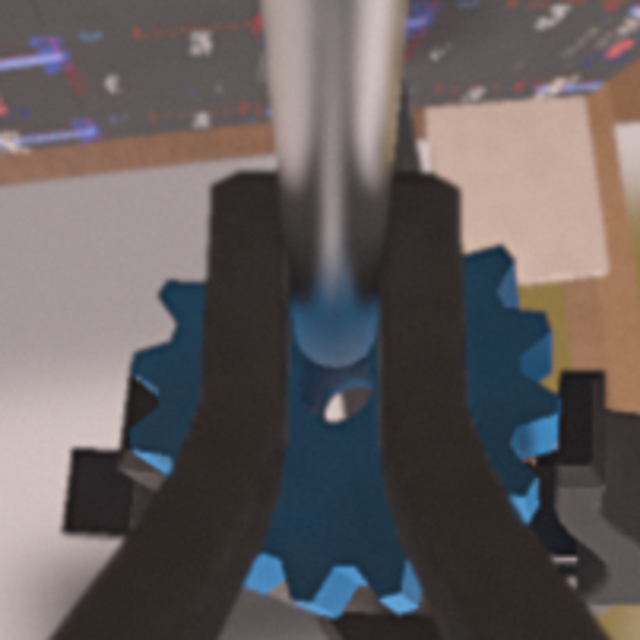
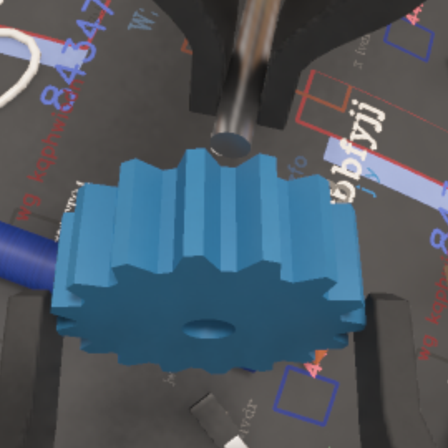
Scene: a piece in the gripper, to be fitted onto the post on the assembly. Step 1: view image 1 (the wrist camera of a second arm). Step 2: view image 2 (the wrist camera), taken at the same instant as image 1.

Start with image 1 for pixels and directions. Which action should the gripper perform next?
Tilt the piece's rear end 10° left, pivoting on its leading end. Then push it straight on.
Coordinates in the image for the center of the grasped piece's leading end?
(335, 382)
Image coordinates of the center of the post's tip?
(335, 328)
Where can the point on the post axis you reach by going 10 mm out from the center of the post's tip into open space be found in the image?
(335, 361)
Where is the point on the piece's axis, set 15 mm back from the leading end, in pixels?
(358, 418)
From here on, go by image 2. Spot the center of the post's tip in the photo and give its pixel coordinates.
(230, 145)
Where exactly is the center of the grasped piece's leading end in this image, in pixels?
(209, 239)
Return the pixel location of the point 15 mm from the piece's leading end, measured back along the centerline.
(208, 327)
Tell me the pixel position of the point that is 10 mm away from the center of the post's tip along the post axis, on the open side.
(219, 192)
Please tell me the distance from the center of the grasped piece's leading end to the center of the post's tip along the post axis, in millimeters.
18.9 mm
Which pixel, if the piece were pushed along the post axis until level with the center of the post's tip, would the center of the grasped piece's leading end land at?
(230, 146)
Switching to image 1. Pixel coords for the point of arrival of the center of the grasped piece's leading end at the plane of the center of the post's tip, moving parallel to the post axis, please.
(335, 324)
